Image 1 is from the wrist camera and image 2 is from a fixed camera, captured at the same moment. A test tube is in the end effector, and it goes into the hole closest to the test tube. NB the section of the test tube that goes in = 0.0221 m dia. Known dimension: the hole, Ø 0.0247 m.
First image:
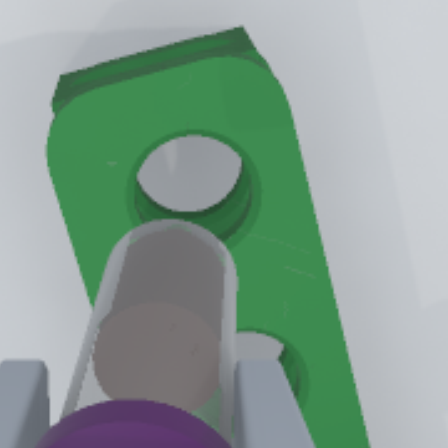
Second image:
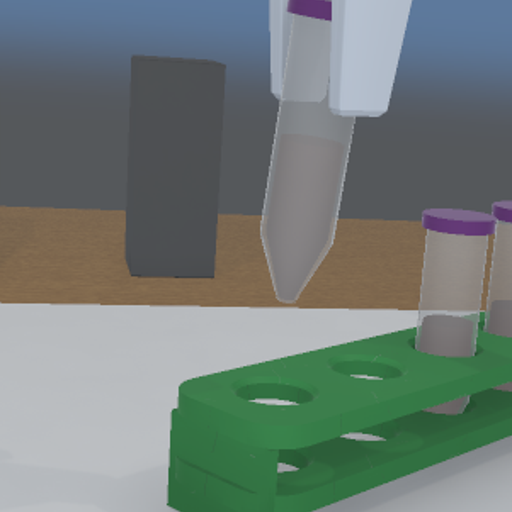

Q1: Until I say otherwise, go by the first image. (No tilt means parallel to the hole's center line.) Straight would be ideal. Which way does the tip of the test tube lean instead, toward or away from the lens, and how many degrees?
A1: Toward the lens, 2°
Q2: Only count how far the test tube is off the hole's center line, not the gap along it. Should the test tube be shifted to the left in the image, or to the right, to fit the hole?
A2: It should be shifted to the right.
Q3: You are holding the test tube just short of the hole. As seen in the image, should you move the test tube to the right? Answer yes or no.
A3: Yes
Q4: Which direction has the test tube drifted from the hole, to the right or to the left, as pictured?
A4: It has drifted to the left.
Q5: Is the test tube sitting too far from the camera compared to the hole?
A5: No
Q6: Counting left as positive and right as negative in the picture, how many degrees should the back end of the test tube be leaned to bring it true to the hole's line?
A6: -6°
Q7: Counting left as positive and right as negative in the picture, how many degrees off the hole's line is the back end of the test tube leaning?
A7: 6°
